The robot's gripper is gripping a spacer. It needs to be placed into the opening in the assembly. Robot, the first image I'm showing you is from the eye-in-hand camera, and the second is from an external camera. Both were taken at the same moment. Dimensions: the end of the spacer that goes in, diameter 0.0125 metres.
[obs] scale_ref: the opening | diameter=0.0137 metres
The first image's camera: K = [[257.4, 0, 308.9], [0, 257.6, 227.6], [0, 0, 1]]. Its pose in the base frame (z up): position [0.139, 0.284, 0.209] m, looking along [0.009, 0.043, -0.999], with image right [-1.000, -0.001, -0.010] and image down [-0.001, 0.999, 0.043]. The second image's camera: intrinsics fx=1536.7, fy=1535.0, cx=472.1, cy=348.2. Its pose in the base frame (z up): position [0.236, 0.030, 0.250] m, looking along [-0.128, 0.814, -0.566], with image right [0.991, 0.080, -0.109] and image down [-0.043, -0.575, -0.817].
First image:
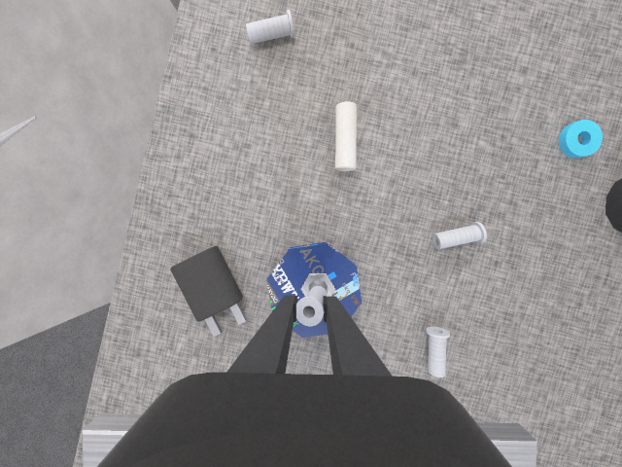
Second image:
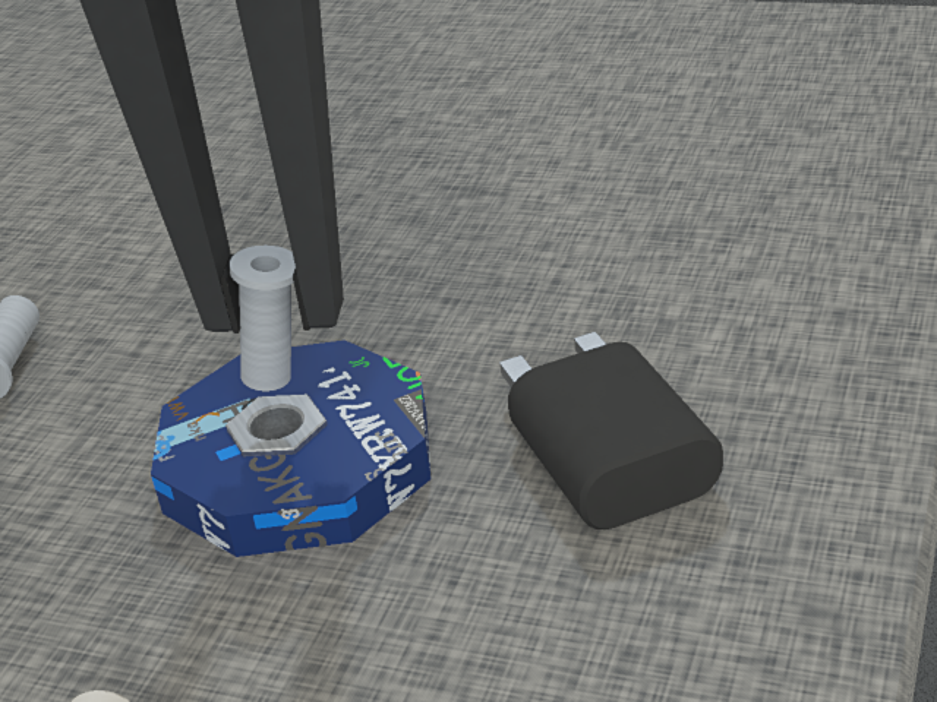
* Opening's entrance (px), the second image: (275, 421)
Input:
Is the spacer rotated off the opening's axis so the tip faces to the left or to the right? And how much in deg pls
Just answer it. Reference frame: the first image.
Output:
10.5 deg right
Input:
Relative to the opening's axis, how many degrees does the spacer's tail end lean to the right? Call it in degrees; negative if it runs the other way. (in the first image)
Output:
-10.5
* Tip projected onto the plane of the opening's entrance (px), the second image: (276, 422)
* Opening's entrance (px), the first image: (318, 289)
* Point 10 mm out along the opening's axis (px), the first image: (318, 293)
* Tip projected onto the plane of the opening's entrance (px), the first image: (317, 288)
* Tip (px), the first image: (318, 294)
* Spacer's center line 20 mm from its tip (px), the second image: (265, 310)
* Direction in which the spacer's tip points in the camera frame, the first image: [0.19, -0.04, 0.98]
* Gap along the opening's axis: 1.49 cm
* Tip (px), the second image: (265, 376)
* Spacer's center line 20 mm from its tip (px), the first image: (313, 304)
